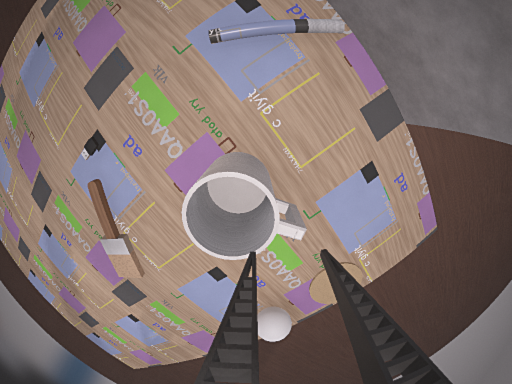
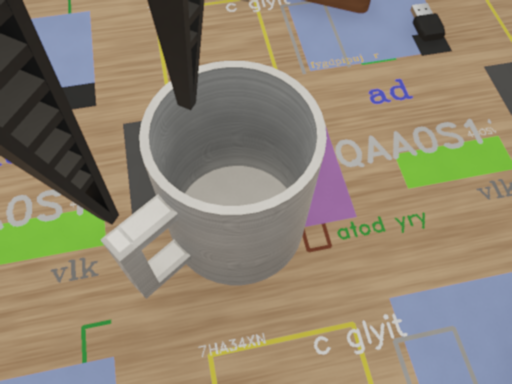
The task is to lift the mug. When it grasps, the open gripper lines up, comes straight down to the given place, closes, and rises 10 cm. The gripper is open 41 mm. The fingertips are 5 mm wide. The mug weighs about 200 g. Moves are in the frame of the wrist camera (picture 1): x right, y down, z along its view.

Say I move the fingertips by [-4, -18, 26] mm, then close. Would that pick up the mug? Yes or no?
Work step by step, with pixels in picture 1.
Open fingertips: [250, 220] and [306, 220]
Their height above the table: 88 mm
Way in: clear.
Between the pads: nothing. They close 2 mm short of it.
Answer: No

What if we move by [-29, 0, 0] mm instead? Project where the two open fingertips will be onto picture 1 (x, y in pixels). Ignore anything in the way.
[209, 253] and [275, 254]

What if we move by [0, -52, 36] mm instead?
[256, 174] and [308, 174]
